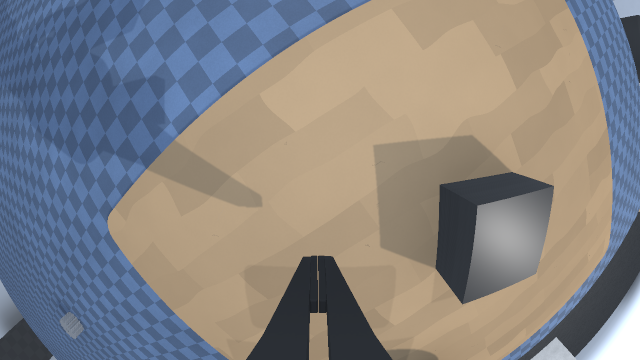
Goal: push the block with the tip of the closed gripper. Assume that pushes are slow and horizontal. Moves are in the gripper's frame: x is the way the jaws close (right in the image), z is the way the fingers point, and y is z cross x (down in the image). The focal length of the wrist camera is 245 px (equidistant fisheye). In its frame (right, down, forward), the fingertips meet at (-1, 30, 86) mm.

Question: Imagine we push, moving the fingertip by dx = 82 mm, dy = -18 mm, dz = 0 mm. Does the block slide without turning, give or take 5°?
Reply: No

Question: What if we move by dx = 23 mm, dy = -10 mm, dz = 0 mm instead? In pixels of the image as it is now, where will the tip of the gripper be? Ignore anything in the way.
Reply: (382, 235)

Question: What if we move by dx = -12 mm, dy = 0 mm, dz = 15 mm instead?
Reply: (288, 242)

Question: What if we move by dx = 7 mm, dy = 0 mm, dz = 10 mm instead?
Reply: (334, 248)

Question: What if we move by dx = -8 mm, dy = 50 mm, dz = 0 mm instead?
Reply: (301, 345)

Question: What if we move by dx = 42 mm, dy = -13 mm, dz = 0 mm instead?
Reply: (432, 223)
